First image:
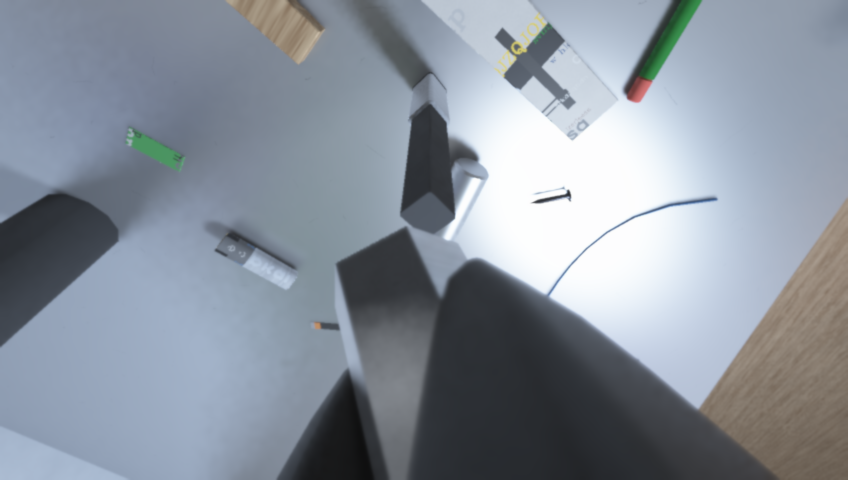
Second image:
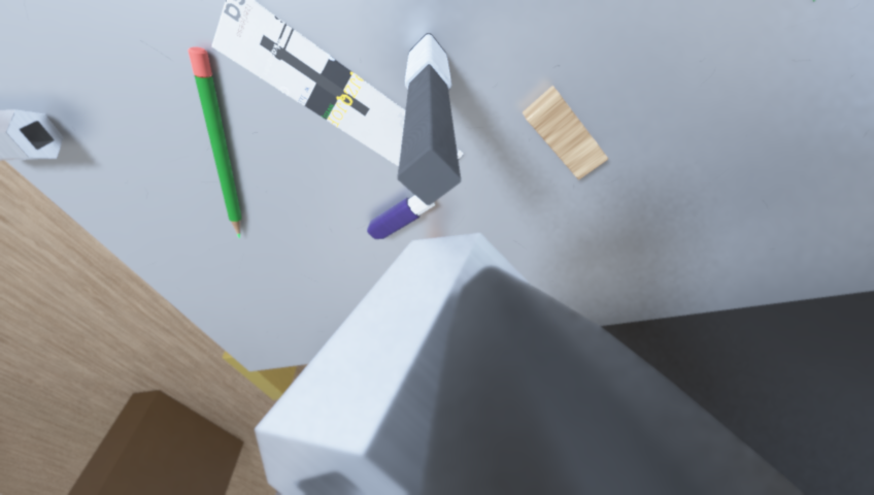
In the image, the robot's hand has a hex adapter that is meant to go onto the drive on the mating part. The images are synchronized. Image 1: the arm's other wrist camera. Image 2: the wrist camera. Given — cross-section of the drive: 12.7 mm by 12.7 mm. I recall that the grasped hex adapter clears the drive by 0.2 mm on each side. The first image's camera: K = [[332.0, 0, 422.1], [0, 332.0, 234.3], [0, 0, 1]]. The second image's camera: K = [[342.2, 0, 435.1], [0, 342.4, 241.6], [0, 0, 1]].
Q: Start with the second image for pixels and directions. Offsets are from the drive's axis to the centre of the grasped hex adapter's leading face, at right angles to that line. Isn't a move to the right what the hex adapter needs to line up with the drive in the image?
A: No

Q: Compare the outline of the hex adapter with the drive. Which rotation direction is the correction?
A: Clockwise

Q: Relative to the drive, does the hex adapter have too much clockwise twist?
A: No.

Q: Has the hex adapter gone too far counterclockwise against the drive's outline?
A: Yes

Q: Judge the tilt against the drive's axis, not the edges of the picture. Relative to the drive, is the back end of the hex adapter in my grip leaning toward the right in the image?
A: No

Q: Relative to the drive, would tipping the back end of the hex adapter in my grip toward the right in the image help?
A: Yes

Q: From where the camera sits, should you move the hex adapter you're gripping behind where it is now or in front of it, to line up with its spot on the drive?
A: In front

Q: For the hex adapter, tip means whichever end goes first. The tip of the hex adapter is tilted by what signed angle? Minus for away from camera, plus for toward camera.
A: -11°

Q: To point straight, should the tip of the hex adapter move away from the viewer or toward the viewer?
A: toward

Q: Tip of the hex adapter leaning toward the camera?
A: No
